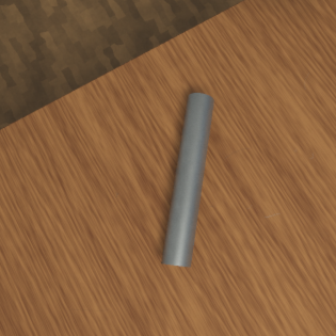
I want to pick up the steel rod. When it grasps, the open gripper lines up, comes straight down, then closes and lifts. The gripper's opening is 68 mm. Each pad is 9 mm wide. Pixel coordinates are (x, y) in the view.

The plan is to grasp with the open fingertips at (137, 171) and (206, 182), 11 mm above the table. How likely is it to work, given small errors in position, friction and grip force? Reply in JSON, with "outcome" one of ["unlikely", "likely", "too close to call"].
{"outcome": "likely"}
